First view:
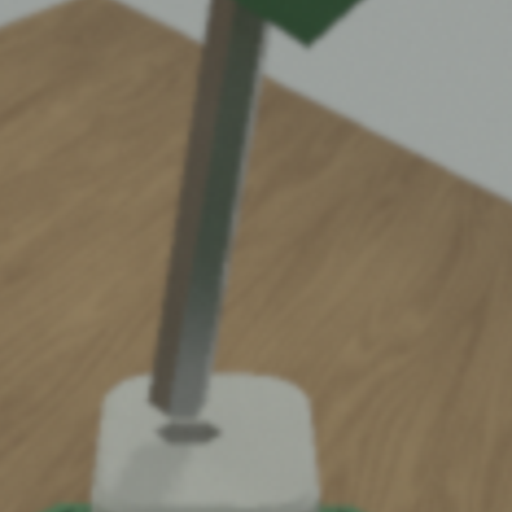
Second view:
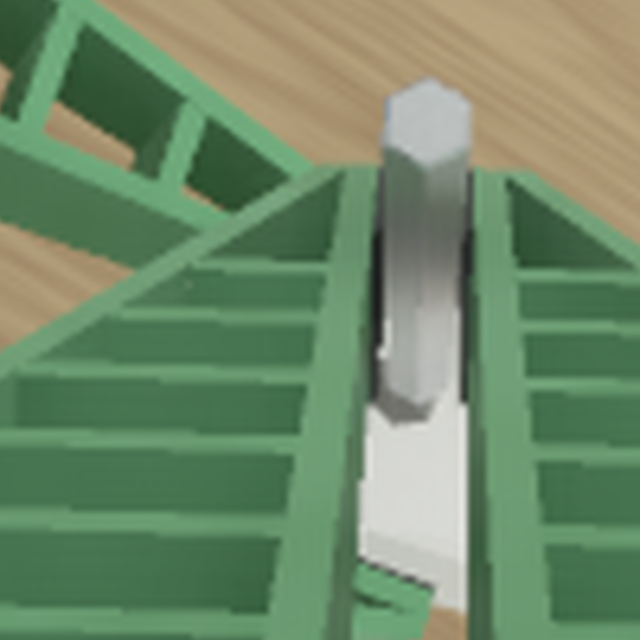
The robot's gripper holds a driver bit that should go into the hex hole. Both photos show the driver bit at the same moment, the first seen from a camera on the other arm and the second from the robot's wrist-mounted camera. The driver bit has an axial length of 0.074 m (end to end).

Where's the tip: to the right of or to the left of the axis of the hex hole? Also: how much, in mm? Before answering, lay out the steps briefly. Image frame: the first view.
Tip at (176, 405), hex hole at (188, 432)
Gap along the axis ≈ 2.4 mm
Pushed straight in, it lands at (176, 430)
Its miss has a component of 12.0 px to the left
Scale that way ≈ 11.56 px/mm
Offset = 12.0 / 11.56 = 1.0 mm
Answer: Left, 1.0 mm

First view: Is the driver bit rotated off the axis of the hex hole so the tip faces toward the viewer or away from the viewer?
Away

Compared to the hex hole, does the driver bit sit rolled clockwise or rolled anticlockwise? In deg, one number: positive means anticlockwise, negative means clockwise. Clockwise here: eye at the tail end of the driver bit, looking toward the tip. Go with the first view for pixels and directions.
15

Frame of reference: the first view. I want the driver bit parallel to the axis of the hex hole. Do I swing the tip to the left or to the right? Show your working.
Tip at (176, 405)
30 mm back along its center line: (229, 80)
If it were straight, that would be at (178, 59)
The difference has a component of 51.3 px to the right
At about 12.49 px/mm, that's 51.3 / 12.49 = 4.1 mm
Its tail end leans asin(4.1 / 30) = 8° that way, so its tip points to the left
Answer: Right

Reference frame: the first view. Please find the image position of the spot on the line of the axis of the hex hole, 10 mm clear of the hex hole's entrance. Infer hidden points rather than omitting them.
(189, 322)

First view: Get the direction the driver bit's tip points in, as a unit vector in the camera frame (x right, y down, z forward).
[-0.16, 0.85, 0.50]

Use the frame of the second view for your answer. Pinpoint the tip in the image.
(418, 371)

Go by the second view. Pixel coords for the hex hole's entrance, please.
(404, 390)

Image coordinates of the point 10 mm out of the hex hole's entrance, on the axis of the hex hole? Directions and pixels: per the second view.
(430, 355)

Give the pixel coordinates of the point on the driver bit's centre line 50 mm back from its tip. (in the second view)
(423, 224)

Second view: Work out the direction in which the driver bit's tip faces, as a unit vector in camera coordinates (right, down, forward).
[-0.04, 0.25, 0.97]

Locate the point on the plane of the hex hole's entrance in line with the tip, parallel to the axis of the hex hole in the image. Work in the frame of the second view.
(412, 379)
